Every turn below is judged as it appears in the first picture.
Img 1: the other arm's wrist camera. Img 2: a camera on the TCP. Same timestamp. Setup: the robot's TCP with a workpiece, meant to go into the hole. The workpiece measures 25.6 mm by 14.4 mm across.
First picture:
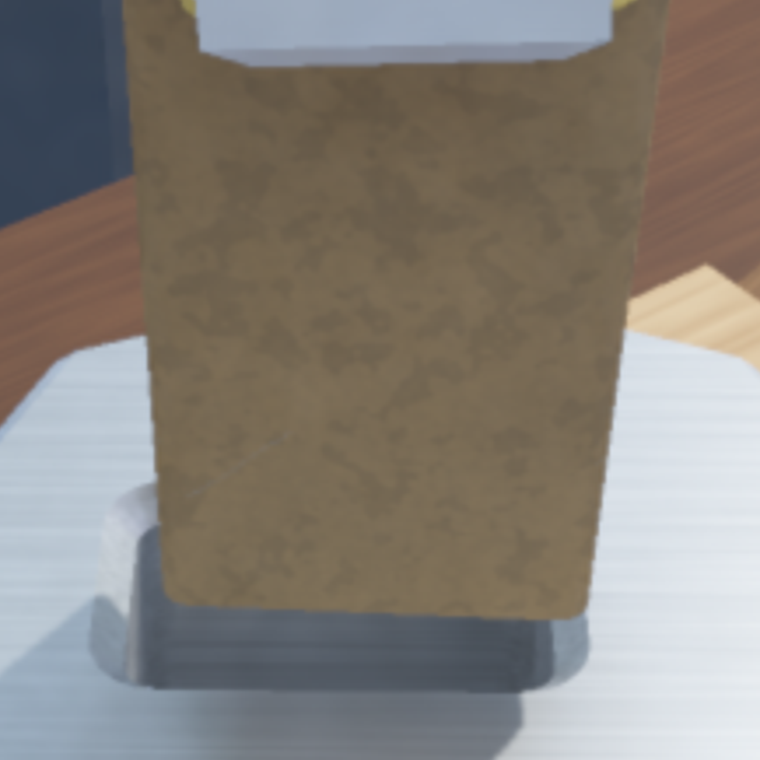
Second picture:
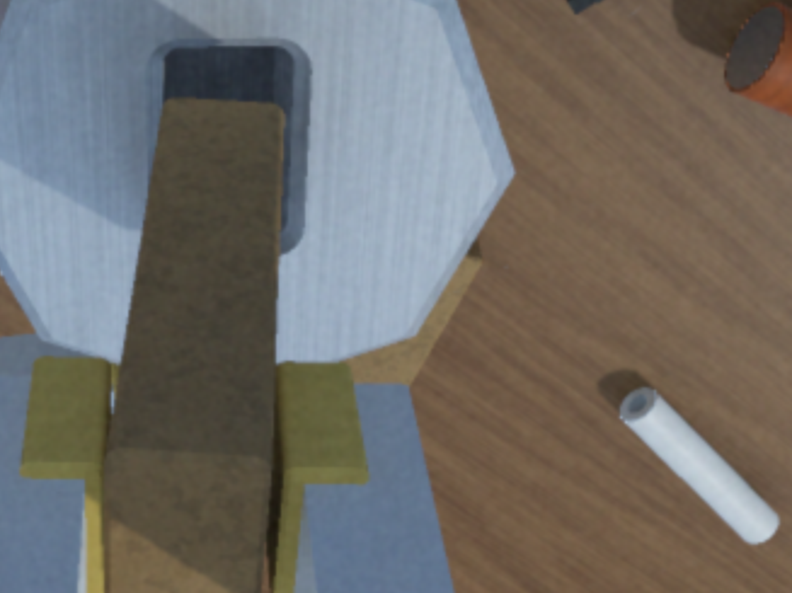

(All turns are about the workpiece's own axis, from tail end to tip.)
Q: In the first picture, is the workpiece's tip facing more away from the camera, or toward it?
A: away
